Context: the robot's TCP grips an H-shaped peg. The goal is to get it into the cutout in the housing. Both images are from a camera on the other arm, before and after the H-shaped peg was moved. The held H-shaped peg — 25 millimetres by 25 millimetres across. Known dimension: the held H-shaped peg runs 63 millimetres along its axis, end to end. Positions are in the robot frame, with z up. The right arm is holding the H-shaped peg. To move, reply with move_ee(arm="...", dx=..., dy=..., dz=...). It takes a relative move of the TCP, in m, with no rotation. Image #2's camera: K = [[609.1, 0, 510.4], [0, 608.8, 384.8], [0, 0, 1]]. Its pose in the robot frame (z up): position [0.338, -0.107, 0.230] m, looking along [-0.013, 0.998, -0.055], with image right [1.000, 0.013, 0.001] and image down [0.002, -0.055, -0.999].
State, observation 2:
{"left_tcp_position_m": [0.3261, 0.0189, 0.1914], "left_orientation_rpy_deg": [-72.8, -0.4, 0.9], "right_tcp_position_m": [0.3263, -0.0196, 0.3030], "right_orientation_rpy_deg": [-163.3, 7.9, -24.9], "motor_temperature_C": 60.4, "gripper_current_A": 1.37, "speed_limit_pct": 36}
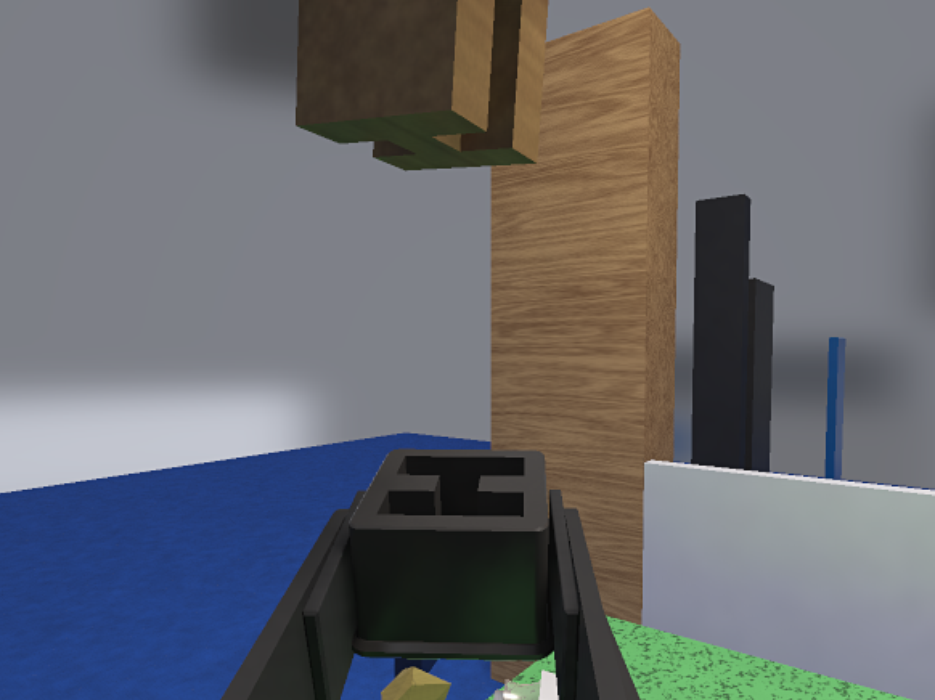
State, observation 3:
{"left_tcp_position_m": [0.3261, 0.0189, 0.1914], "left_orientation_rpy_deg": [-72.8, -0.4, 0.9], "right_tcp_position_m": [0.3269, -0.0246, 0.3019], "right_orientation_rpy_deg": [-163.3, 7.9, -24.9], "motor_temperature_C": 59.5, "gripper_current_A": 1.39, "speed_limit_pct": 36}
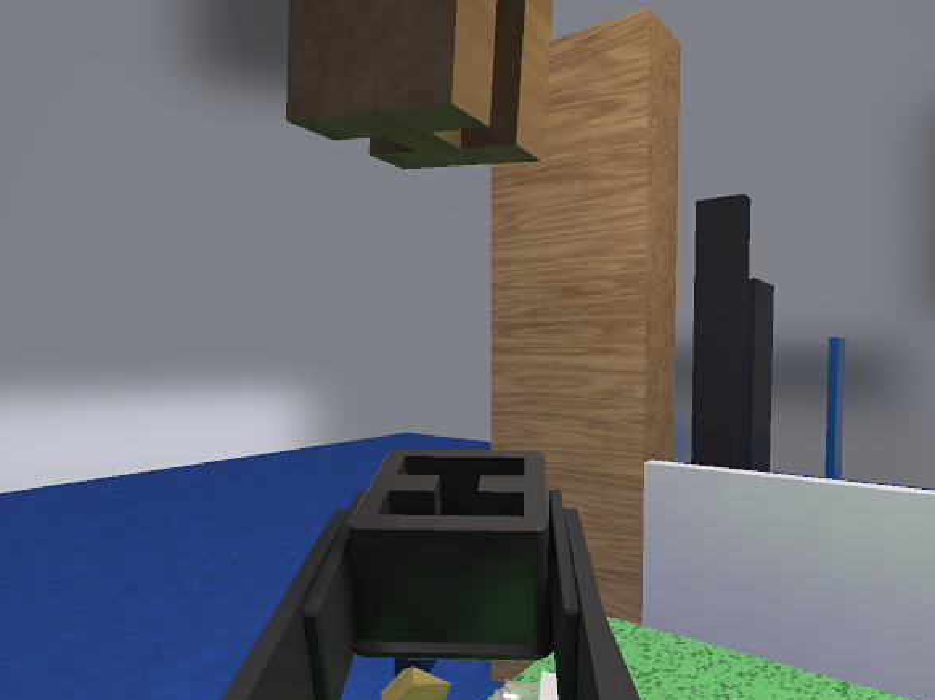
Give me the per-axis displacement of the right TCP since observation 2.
[0.0006, -0.0050, -0.0011]
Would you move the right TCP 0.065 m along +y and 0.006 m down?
move_ee(arm="right", dx=0.0000, dy=0.0650, dz=-0.0060)
